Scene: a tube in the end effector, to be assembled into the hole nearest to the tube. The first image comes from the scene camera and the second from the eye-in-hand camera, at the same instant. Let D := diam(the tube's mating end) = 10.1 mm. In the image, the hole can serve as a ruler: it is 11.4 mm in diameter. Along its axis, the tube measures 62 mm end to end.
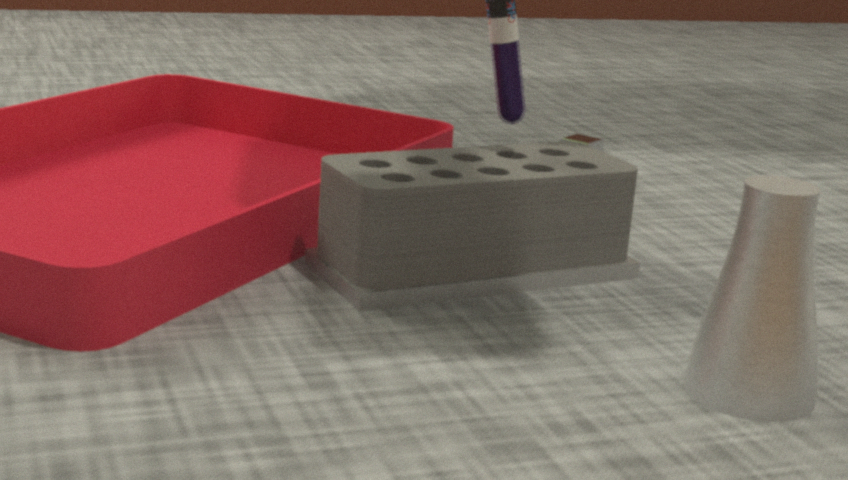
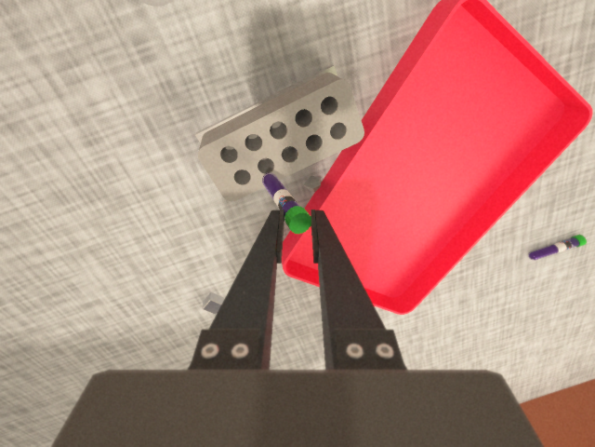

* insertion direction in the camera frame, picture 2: [-0.17, -0.52, 0.84]
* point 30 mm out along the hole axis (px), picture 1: [519, 72]
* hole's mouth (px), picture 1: [512, 154]
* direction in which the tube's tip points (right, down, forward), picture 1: [0.12, 0.94, 0.31]
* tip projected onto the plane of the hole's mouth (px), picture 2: [266, 171]
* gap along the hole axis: 10 mm
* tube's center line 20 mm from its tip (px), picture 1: [507, 69]
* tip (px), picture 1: [512, 123]

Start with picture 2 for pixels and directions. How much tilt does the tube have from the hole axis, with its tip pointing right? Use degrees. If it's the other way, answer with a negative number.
-10.7

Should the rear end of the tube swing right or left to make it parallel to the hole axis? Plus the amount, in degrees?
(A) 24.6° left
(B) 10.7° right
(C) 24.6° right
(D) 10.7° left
D
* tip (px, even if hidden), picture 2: [267, 177]
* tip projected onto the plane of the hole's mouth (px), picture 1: [510, 151]
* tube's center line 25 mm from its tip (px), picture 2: [279, 193]

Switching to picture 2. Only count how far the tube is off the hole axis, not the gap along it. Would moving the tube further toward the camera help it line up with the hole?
Yes
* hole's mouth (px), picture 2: [265, 166]

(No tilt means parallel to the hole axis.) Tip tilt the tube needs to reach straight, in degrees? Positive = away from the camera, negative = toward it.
+2.0°

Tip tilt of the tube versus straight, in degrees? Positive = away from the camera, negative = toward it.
-2.0°

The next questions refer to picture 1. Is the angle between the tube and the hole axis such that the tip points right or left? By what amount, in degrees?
10.8° right

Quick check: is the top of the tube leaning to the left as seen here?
Yes.
